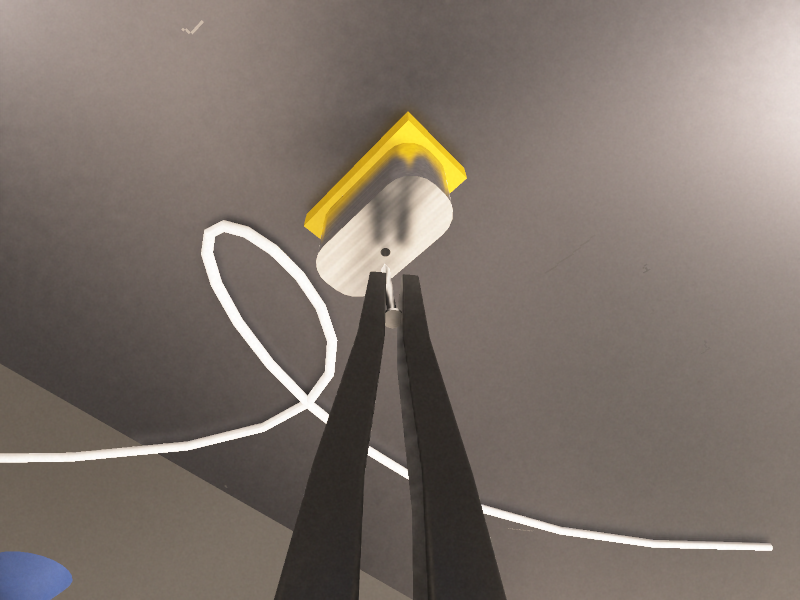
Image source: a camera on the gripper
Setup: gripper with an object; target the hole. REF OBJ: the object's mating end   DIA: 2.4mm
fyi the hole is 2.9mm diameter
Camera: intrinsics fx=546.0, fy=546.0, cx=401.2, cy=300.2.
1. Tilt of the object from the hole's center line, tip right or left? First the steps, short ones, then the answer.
Tip at [384, 264]
20 mm back along its center line: [390, 299]
If it were straight, that would be at [384, 306]
The difference has a component of 5.7 px right
At about 3.92 px/mm, that's 5.7 / 3.92 = 1.5 mm
Its tail end leans asin(1.5 / 20) = 4° that way, so its tip points left
=> left
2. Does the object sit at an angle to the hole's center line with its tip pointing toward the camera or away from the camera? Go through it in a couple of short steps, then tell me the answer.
If it were straight, the object would be seen about 33° from end-on
It's seen about 27° from end-on
Its tail end leans 33 - 27 = 6° toward the camera, so its tip points away from the camera
=> away
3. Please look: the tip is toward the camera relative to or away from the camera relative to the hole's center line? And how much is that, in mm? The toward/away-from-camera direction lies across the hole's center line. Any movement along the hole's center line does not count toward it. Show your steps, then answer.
Tip at [384, 264], hole at [385, 252]
Gap along the axis ≈ 2.1 mm
Pushed straight in, it lands at [384, 260]
Its miss has a component of 8.0 px away from the camera
Scale that way ≈ 2.96 px/mm
Offset = 8.0 / 2.96 = 2.7 mm
=> 2.7 mm away
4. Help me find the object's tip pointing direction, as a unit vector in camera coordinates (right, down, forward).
[-0.09, -0.51, 0.86]
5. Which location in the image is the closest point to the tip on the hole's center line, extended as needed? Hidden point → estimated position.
[385, 256]
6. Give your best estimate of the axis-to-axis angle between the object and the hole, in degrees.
7
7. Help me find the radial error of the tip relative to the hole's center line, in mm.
2.7
